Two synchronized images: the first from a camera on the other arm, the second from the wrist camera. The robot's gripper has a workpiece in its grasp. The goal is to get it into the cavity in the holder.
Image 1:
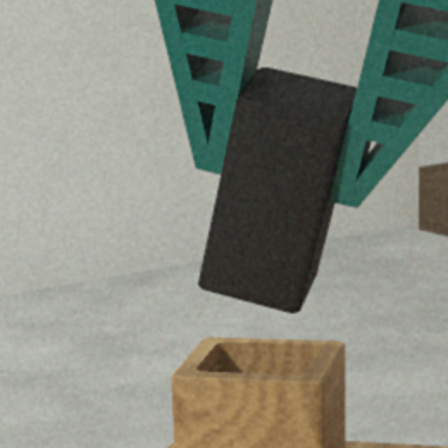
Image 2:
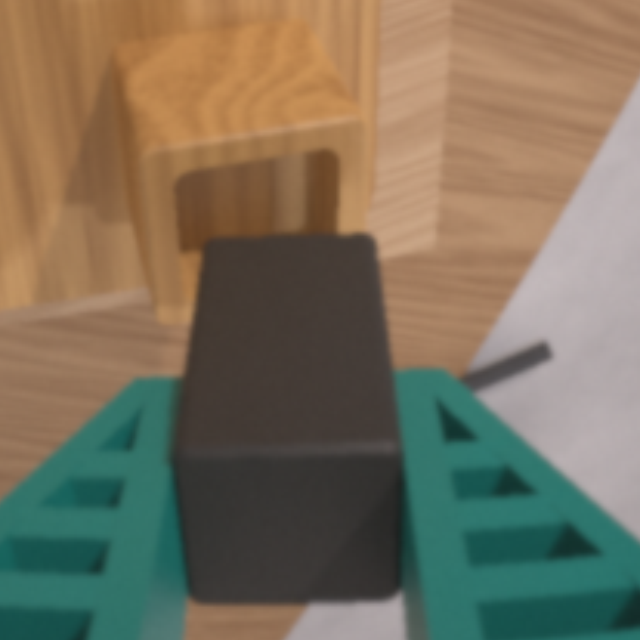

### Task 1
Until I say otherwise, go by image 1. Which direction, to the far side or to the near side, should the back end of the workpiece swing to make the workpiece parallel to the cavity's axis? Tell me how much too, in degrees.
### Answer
far side, 14 degrees

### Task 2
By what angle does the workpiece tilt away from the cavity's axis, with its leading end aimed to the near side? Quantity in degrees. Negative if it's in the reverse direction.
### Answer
-14

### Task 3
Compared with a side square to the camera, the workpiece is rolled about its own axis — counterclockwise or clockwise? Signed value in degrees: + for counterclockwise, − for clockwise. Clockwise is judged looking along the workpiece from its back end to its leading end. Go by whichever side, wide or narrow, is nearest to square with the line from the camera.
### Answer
-6

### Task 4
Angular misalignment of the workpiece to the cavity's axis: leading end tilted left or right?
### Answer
left
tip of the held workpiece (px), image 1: [257, 281]
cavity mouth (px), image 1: [259, 357]
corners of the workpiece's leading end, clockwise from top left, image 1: [221, 250], [313, 274], [295, 314], [199, 289]
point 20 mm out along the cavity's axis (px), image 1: [257, 243]
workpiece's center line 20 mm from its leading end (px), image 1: [282, 174]
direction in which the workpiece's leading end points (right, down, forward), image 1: [-0.08, 0.85, 0.52]
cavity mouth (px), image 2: [259, 227]
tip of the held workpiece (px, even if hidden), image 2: [292, 306]
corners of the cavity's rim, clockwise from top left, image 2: [172, 173], [340, 145], [338, 274], [183, 303]
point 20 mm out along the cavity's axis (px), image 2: [309, 348]
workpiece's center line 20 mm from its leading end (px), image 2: [291, 425]
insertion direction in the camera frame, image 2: [-0.25, -0.47, 0.84]
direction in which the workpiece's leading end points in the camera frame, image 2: [0.02, -0.32, 0.95]
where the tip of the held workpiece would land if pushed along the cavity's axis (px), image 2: [260, 228]
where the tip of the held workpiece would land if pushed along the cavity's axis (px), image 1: [259, 357]
